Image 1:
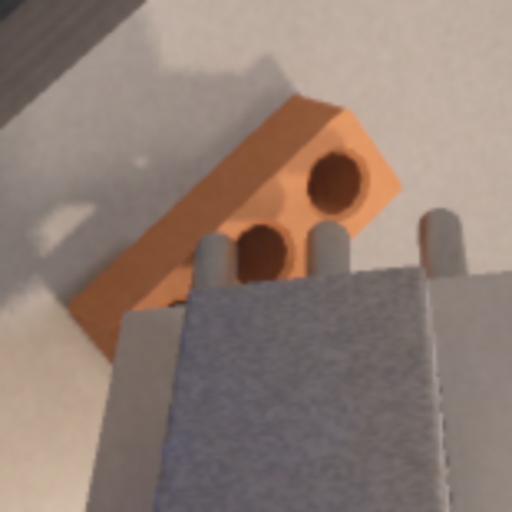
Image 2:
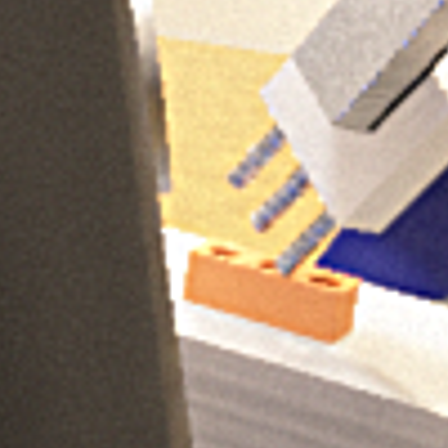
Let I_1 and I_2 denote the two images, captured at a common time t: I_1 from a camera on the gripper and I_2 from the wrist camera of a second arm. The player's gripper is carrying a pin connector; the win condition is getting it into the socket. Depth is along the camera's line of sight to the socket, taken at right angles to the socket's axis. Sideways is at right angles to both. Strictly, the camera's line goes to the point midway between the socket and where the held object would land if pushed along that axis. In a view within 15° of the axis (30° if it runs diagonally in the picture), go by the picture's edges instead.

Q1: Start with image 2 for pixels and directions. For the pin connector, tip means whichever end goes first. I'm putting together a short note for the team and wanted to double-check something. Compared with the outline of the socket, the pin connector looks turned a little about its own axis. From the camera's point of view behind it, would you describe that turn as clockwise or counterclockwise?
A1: Clockwise
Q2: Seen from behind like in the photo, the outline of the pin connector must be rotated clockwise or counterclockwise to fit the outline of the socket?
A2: counterclockwise
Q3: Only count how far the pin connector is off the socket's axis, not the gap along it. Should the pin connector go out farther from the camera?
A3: No
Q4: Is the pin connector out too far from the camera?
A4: Yes
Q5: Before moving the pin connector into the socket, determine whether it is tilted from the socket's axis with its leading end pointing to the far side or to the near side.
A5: far side
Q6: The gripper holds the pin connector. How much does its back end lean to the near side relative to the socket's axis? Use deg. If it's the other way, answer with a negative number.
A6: 17
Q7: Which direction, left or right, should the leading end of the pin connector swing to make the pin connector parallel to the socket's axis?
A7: right
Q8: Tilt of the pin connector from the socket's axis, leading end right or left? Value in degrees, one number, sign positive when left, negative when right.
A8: 30
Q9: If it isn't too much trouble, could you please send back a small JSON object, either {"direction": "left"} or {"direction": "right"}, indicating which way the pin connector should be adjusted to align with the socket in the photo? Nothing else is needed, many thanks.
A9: {"direction": "right"}
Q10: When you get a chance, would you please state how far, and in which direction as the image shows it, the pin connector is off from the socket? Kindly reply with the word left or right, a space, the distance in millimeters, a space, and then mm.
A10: left 3.2 mm
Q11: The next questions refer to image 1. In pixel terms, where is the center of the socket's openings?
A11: [261, 257]
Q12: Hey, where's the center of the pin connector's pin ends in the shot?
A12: [327, 239]
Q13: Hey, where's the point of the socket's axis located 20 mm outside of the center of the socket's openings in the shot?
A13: [409, 325]
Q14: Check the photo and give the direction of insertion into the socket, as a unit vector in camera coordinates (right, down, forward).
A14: [-0.49, -0.10, 0.87]
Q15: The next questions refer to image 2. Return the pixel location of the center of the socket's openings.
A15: [274, 264]
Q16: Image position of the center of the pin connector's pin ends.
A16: [258, 224]
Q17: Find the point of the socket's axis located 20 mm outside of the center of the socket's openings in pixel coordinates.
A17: [296, 132]
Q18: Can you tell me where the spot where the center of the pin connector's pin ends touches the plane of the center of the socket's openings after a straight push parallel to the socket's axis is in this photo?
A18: [253, 259]
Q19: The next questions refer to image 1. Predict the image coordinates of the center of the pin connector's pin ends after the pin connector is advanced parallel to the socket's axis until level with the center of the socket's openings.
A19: [292, 224]
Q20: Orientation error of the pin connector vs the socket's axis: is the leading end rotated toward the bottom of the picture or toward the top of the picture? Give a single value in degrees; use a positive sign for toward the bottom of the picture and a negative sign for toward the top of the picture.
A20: -28
